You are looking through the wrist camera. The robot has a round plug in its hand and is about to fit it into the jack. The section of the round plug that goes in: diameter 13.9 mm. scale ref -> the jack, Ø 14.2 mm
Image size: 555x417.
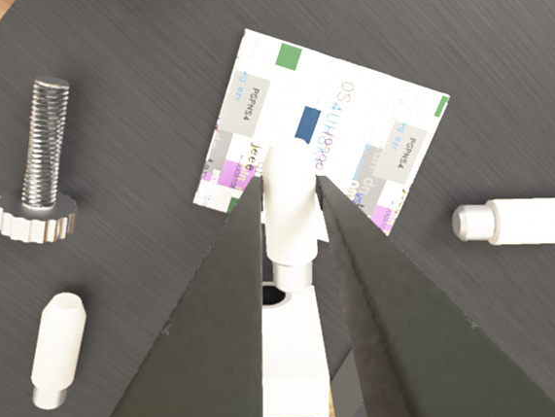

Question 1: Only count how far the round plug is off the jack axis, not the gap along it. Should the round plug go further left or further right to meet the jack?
left
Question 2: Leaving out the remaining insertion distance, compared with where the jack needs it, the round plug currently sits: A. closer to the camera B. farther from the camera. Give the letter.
A
